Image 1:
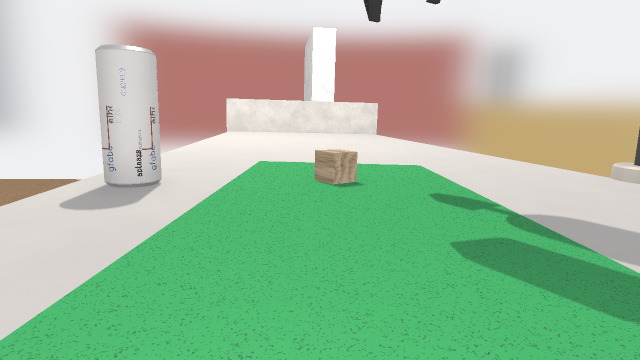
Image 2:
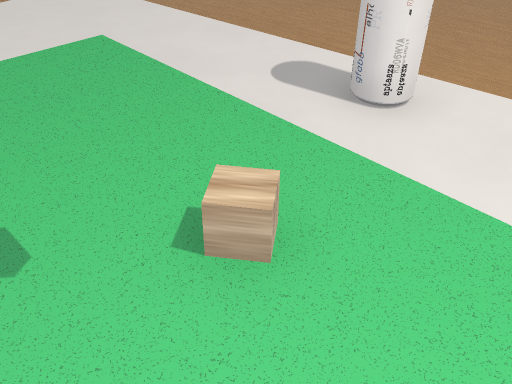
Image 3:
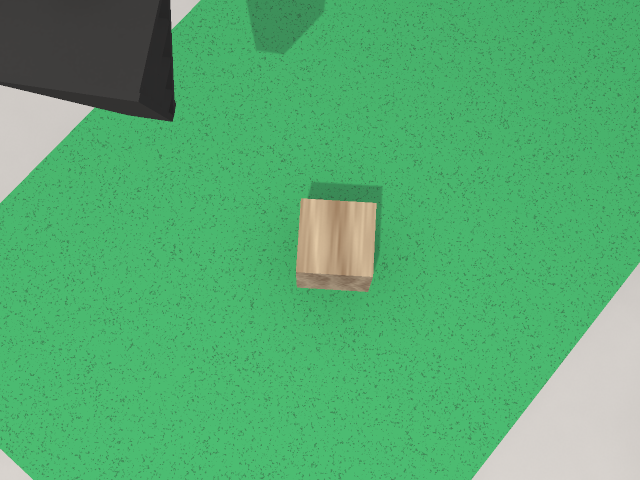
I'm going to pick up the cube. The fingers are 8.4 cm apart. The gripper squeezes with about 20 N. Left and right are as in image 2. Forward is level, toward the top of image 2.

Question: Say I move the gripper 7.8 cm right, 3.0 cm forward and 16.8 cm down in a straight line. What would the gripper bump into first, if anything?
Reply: The cube
